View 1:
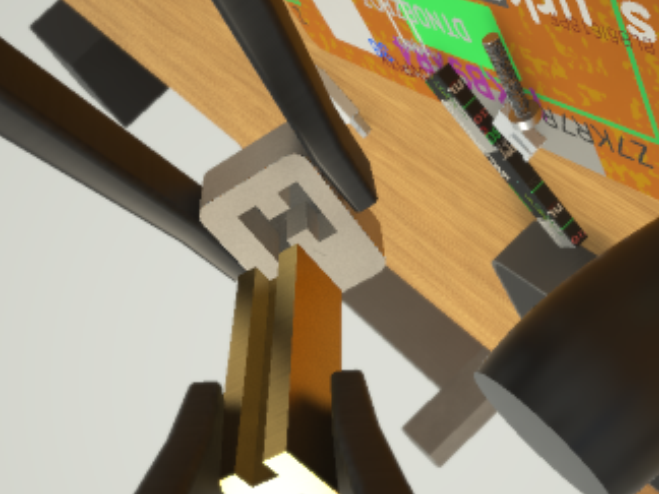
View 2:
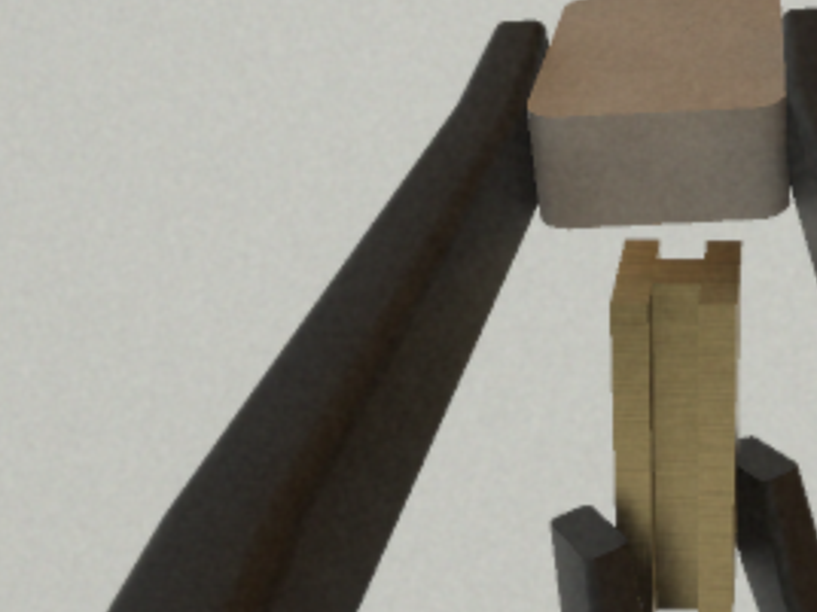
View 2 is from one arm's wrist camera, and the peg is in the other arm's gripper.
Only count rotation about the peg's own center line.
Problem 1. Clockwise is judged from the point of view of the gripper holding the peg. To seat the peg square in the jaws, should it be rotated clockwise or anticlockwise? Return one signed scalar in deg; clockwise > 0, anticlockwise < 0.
31
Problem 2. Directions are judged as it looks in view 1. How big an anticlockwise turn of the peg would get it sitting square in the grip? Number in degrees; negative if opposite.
-31
